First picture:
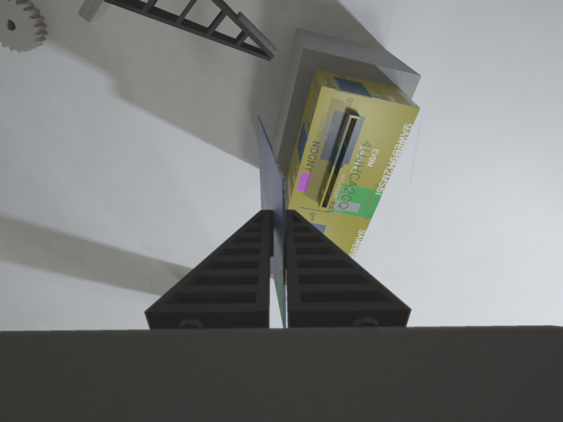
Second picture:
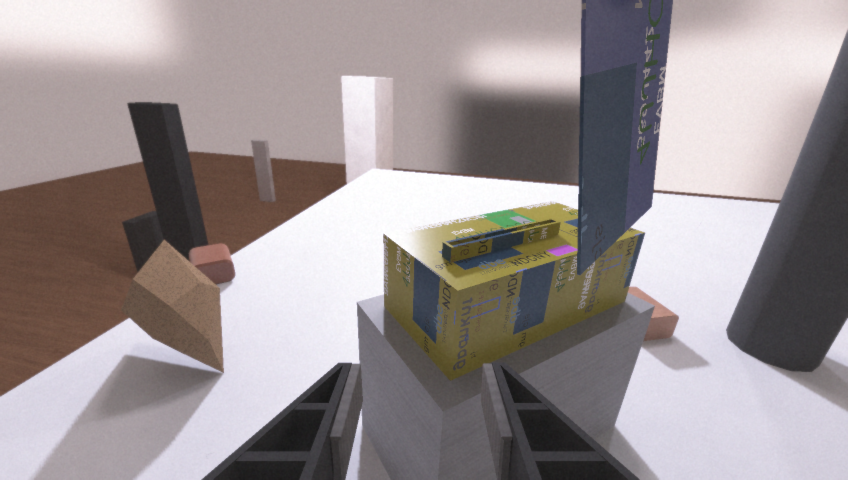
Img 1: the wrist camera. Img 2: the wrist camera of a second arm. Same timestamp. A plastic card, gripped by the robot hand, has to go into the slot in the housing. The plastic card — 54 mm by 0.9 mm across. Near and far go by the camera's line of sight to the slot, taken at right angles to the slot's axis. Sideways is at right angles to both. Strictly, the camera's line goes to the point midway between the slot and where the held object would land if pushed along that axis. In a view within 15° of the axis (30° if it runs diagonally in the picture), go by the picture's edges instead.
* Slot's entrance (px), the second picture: [506, 231]
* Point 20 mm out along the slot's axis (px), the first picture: [343, 184]

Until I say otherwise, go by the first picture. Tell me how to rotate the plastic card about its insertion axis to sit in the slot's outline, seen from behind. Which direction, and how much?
Clockwise, 12 degrees

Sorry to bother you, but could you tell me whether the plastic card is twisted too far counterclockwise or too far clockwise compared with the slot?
Counterclockwise
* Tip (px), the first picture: [260, 168]
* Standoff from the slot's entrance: 13.1 mm
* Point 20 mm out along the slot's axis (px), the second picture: [513, 182]
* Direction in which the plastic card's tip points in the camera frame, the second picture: [0.15, 0.90, 0.40]
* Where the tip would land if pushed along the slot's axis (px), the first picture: [261, 157]

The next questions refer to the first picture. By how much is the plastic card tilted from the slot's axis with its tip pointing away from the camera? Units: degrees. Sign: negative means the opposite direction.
+7

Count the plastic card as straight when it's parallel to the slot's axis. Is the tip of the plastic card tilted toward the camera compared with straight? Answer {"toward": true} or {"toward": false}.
{"toward": false}
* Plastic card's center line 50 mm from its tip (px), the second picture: [632, 53]

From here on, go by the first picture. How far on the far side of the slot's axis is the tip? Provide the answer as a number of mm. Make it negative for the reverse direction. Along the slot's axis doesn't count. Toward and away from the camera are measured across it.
-11.6

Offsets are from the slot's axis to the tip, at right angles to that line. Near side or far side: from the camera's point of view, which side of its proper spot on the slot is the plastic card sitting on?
Near side
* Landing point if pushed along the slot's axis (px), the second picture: [609, 274]

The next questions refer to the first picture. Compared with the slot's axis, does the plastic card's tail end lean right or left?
Right
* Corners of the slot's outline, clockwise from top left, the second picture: [447, 242], [551, 219], [556, 221], [452, 245]
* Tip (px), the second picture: [619, 236]
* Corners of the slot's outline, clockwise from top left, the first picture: [351, 117], [357, 118], [326, 207], [321, 206]
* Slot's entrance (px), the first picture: [338, 166]
